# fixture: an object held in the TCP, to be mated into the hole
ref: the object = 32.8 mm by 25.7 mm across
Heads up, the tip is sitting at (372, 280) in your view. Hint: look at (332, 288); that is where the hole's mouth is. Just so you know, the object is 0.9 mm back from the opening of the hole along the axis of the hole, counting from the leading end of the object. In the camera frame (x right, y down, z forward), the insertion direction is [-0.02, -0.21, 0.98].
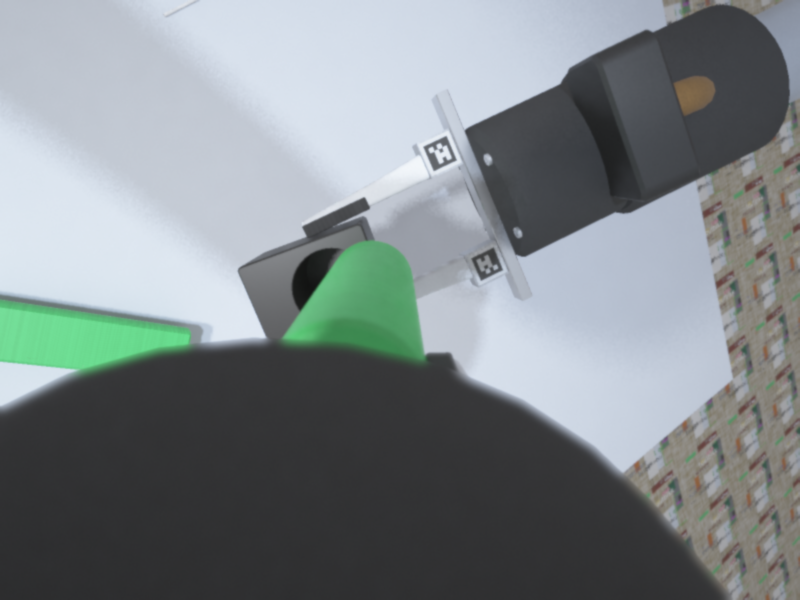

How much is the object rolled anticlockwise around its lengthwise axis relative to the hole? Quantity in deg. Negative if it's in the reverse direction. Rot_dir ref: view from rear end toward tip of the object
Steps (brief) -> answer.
Across its tip, its midline runs from (337, 292) to (407, 269)
Matched to the hole, that would run from (337, 293) to (407, 268)
So it's rolled about 2° clockwise
Final answer: -2
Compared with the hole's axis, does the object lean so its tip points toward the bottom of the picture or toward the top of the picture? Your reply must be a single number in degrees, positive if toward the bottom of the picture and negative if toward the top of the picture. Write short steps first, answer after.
Tip at (372, 280)
50 mm back along its center line: (365, 310)
If it were straight, that would be at (368, 309)
The difference has a component of 1.0 px toward the bottom of the picture
At about 3.07 px/mm, that's 1.0 / 3.07 = 0.3 mm
Its rear end leans asin(0.3 / 50) = 0° that way
Final answer: 0
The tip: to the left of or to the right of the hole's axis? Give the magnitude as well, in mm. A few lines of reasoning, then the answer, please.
Tip at (372, 280), hole at (332, 288)
Gap along the axis ≈ 0.9 mm
Pushed straight in, it lands at (372, 280)
Its miss has a component of 40.0 px to the right
Scale that way ≈ 2.46 px/mm
Offset = 40.0 / 2.46 = 16.3 mm
Final answer: 16.3 mm right
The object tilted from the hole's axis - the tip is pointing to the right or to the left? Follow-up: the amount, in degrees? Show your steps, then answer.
Tip at (372, 280)
50 mm back along its center line: (365, 310)
If it were straight, that would be at (368, 309)
The difference has a component of 2.4 px to the left
At about 3.15 px/mm, that's 2.4 / 3.15 = 0.8 mm
Its rear end leans asin(0.8 / 50) = 1° that way, so its tip points to the right
Final answer: 1° right
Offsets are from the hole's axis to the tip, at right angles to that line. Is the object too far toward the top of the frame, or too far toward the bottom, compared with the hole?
Too far toward the top
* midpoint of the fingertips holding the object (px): (352, 370)
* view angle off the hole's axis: 13°
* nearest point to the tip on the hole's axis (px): (332, 289)
